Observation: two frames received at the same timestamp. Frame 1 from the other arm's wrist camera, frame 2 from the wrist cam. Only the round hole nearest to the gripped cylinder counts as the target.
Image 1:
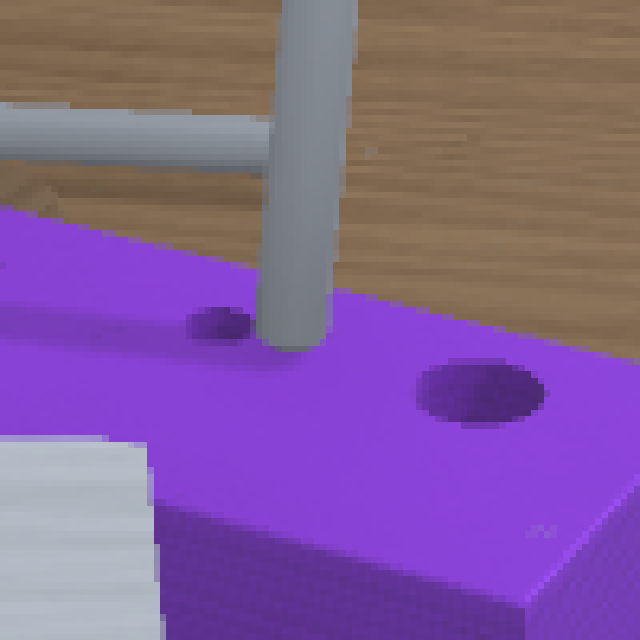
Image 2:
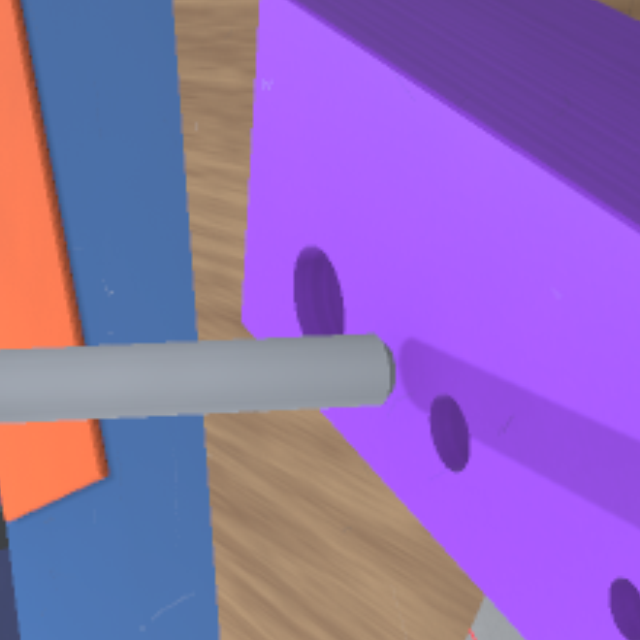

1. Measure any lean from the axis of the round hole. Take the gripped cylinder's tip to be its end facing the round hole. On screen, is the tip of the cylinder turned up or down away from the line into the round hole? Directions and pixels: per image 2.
down

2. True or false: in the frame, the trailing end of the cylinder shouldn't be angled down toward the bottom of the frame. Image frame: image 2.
False

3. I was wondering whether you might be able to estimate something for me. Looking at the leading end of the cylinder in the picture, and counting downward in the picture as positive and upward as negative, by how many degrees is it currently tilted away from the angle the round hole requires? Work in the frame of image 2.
+4.6°

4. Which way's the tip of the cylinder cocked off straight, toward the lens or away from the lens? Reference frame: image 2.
Toward

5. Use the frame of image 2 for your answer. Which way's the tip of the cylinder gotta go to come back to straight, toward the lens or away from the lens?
Away

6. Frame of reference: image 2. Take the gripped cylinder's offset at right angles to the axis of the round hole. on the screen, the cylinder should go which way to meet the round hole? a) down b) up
a

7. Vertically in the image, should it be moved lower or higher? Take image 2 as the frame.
Lower

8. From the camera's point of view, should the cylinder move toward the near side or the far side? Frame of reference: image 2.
Toward the near side.

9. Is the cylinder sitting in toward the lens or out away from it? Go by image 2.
out

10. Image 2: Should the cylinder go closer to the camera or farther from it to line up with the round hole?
Closer
